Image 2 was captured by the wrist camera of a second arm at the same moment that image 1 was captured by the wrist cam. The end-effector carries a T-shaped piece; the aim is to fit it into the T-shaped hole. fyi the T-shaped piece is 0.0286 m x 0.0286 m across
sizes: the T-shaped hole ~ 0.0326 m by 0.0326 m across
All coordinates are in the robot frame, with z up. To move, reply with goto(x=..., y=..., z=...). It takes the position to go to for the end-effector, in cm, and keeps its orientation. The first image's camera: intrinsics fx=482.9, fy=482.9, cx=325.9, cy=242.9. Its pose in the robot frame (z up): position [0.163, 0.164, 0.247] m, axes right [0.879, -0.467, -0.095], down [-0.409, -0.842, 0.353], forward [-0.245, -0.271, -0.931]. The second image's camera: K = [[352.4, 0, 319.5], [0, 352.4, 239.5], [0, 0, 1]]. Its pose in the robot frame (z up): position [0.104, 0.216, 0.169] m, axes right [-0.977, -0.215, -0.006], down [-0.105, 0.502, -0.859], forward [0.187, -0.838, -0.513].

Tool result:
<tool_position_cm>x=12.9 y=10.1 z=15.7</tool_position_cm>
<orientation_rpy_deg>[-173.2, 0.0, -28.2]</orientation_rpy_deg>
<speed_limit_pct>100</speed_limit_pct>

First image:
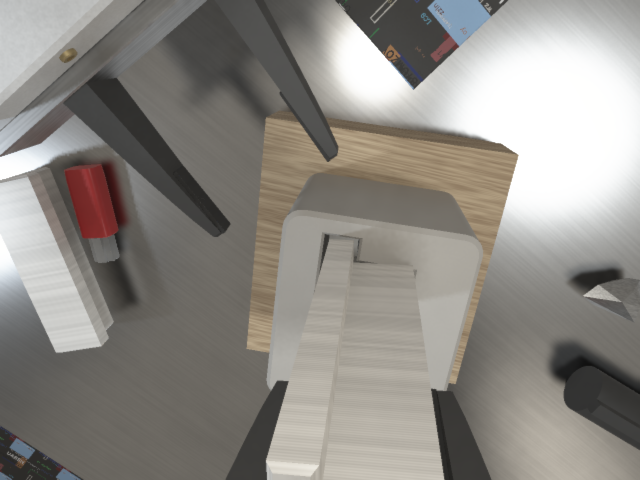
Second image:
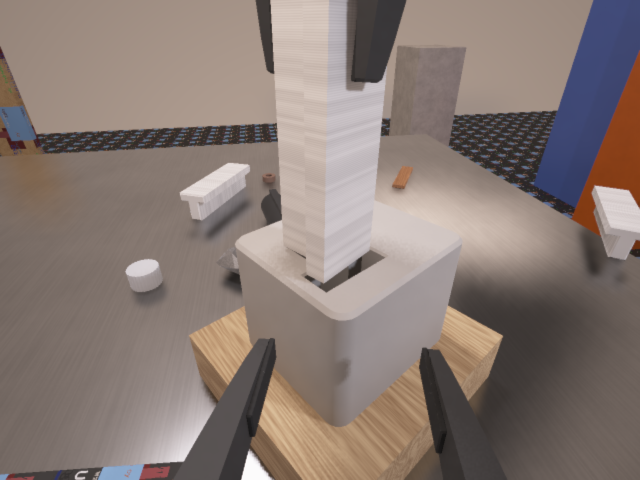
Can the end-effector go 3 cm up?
goto(x=12.9, y=10.1, z=18.7)
